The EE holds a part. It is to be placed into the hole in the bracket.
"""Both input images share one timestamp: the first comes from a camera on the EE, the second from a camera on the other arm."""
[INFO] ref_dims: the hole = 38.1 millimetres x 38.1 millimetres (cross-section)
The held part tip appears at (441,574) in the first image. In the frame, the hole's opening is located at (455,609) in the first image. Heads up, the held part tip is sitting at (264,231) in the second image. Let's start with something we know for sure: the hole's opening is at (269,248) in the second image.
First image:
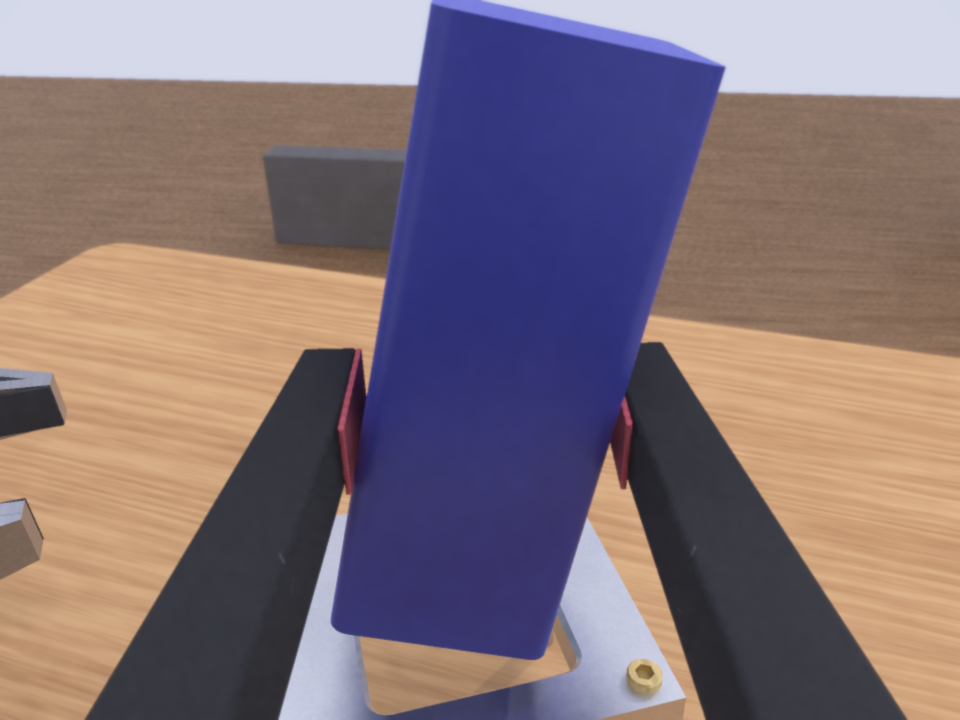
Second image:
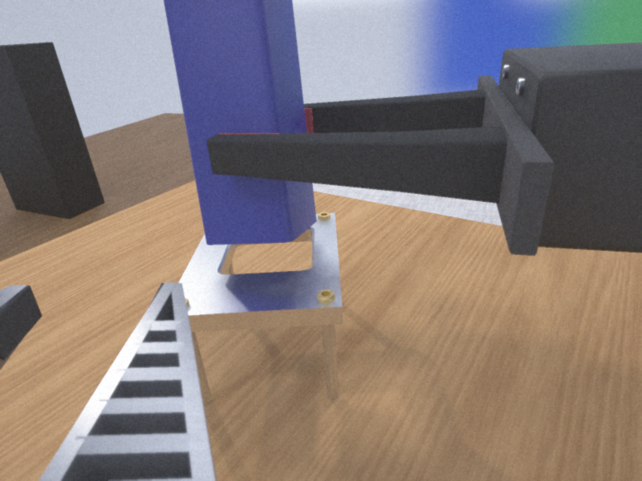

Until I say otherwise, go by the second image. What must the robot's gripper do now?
Tilt the part's tail end 14° toward the viewer, pivoting on its bottom. Twist it 14° anticlockwise, as seen from its tail end. Shift the part 1.0 mm to the right and 2.1 mm away from the viewer. Then guide it straight in.
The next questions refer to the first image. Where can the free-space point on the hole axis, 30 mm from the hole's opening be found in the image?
(449,490)
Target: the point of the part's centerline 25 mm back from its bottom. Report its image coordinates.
(466,464)
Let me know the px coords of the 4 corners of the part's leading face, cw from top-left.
(354,501), (531,528), (547,662), (327,631)
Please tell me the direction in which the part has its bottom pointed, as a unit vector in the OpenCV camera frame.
[-0.20, 0.89, 0.42]
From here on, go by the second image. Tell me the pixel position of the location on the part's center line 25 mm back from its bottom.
(256,174)
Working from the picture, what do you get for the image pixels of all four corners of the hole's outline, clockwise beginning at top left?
(234,231), (312,227), (311,268), (218,273)
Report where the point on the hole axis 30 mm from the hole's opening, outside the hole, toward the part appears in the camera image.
(260,185)
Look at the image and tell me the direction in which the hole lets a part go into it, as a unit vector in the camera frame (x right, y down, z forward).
[0.06, 0.89, 0.46]
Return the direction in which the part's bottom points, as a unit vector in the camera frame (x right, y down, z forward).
[0.11, 0.97, 0.24]
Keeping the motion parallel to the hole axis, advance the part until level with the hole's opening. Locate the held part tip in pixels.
(267,250)
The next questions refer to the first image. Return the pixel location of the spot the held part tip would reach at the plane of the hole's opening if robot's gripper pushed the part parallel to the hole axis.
(443,609)
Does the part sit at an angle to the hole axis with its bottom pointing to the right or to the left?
Left
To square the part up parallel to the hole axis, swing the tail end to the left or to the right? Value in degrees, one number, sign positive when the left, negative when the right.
13
